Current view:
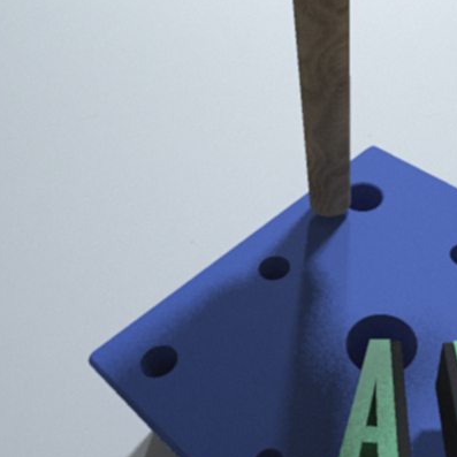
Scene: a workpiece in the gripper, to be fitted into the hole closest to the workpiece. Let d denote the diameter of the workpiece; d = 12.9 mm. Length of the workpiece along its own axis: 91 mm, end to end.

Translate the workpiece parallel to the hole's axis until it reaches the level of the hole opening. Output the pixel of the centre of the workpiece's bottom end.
(330,210)
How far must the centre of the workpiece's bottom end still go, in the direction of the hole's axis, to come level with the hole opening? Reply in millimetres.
3.2 mm
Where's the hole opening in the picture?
(362,196)
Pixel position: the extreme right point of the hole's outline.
(382,195)
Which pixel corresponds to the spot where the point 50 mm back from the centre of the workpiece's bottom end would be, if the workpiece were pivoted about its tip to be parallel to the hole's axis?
(317,41)
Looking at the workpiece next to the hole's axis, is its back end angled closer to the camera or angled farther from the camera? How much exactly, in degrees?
farther, 3°
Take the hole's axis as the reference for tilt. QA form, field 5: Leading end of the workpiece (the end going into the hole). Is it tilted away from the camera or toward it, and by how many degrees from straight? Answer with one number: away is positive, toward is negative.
-3°
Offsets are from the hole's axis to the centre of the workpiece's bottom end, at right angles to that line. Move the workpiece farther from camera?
Yes
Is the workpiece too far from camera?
No
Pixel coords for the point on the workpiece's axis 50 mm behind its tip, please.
(322,37)
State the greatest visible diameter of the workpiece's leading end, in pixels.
41 px
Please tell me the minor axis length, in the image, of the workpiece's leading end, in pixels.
26 px
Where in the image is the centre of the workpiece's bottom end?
(329,202)
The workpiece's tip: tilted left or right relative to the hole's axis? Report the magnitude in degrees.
left, 1°
